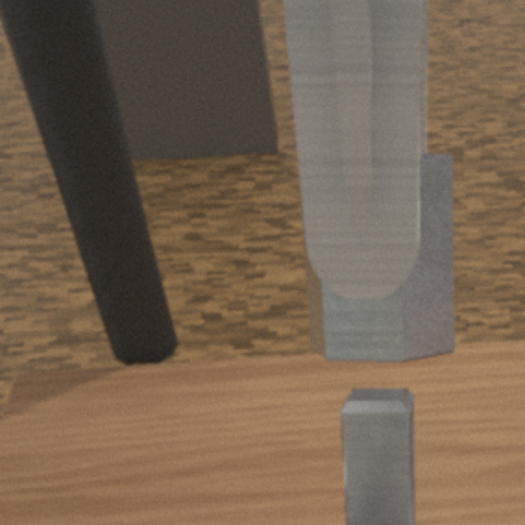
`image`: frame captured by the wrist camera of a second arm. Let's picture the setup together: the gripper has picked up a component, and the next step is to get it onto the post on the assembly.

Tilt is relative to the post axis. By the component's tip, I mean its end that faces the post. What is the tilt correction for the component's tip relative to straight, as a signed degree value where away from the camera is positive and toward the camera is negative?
+3°
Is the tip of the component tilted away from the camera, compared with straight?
No
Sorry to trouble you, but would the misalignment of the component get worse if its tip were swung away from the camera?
No
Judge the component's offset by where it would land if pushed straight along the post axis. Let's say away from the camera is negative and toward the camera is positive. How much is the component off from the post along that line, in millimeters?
-3.2 mm
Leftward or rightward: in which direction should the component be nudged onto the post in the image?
Leftward
